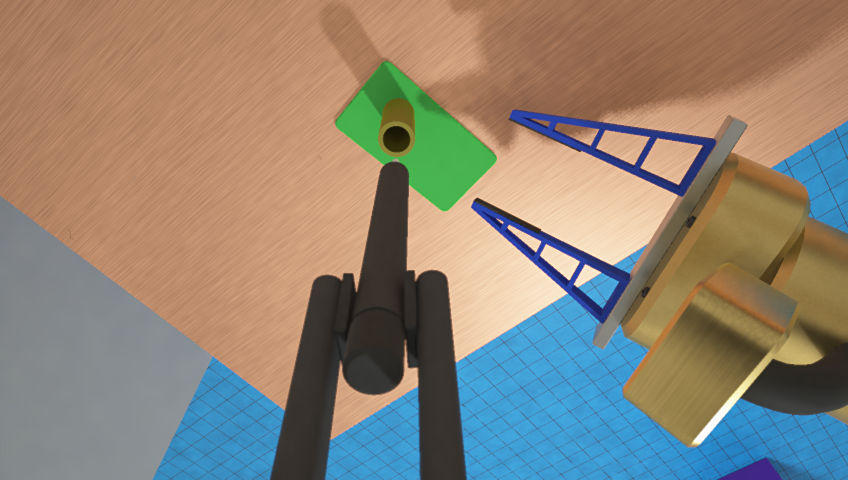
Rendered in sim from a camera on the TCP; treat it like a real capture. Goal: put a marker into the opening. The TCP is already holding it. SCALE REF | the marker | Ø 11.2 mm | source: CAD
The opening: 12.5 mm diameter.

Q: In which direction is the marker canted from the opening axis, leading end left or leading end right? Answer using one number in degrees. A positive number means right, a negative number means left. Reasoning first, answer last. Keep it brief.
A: Leading end at (396, 159)
50 mm back along its center line: (391, 202)
If it were straight, that would be at (391, 212)
The difference has a component of 1.2 px left
At about 3.04 px/mm, that's 1.2 / 3.04 = 0.4 mm
Its tail end leans asin(0.4 / 50) = 0° that way
Answer: 0

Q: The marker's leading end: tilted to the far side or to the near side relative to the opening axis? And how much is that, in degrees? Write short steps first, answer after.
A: If it were straight, the marker would be seen about 20° from end-on
It's seen about 16° from end-on
Its tail end leans 20 - 16 = 4° to the near side, so its leading end points to the far side
Answer: 4° to the far side

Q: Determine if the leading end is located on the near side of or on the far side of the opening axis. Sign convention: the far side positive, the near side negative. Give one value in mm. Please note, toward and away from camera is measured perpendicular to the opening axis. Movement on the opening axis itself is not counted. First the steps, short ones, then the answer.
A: Leading end at (396, 159), opening at (396, 139)
Gap along the axis ≈ 22.7 mm
Pushed straight in, it lands at (397, 142)
Its miss has a component of 2.5 px to the far side
Scale that way ≈ 2.14 px/mm
Offset = 2.5 / 2.14 = 1.2 mm
Answer: 1.2

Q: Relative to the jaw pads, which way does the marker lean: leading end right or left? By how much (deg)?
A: 0°
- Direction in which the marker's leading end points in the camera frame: [-0.02, -0.42, 0.91]
